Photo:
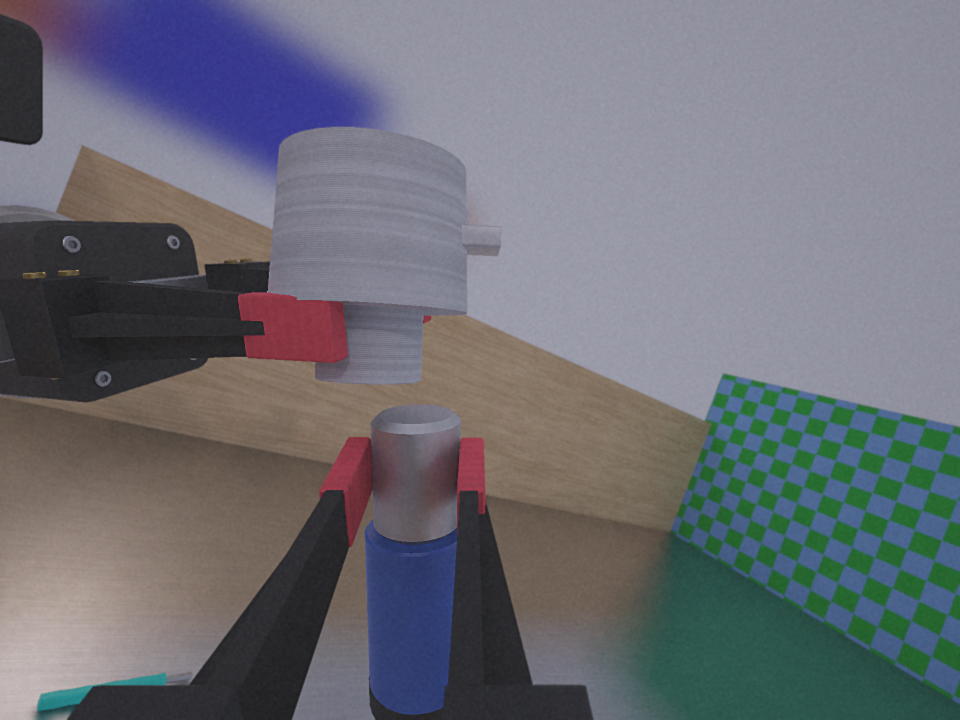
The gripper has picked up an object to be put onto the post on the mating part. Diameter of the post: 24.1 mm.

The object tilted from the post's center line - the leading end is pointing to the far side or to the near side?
Near side

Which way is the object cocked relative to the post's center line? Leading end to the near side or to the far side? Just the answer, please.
Near side

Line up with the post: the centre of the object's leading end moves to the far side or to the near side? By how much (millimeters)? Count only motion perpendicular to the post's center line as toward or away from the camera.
Near side, 8 mm

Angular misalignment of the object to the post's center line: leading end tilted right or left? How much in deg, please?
Left, 3 degrees

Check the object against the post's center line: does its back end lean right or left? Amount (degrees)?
Right, 3 degrees

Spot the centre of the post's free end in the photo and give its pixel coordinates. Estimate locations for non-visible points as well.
[416, 413]

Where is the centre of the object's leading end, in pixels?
[369, 379]

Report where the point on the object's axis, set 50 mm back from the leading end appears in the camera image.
[375, 198]

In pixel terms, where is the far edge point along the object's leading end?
[371, 375]

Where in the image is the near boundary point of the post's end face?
[418, 423]

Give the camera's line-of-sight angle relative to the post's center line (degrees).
75 degrees

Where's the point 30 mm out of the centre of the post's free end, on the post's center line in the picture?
[414, 301]

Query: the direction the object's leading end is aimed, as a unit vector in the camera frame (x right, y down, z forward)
[-0.04, 1.00, 0.04]

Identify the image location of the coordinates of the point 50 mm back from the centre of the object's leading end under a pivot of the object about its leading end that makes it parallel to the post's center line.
[363, 192]

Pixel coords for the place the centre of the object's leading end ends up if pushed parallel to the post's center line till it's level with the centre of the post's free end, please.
[370, 407]

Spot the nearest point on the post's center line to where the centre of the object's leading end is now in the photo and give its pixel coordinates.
[415, 383]
